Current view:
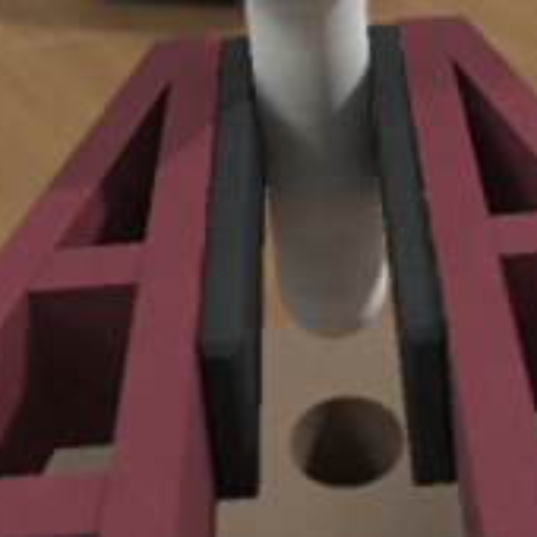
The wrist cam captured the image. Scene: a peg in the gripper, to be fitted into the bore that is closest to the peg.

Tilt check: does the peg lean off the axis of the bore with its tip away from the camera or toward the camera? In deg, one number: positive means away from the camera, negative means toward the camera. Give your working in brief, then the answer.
If it were straight, the peg would be seen about 49° from end-on
It's seen about 49° from end-on
Its top leans 49 - 49 = 0°
Answer: 0
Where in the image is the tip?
(336, 323)
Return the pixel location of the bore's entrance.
(346, 440)
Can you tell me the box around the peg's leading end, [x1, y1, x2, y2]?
[311, 305, 360, 341]
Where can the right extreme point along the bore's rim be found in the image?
(403, 434)
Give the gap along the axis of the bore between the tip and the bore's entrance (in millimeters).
9.3 mm
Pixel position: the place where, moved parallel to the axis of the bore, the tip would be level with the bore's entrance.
(345, 422)
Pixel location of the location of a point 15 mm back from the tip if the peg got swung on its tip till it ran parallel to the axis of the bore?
(319, 150)
